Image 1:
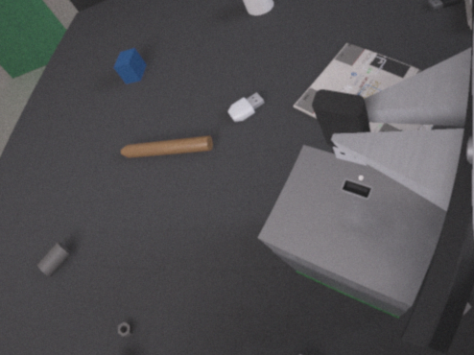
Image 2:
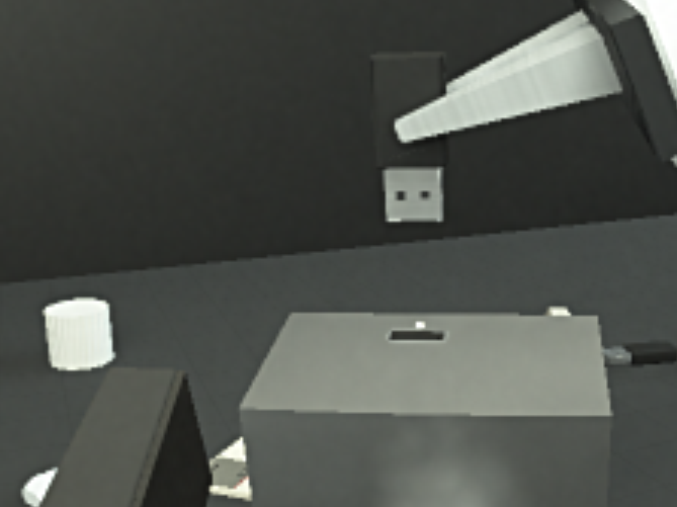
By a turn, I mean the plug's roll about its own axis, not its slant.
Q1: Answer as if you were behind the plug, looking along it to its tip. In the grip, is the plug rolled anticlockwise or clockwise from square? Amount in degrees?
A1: 0.0 degrees
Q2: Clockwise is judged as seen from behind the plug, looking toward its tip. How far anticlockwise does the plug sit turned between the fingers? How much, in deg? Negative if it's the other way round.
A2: 0.0
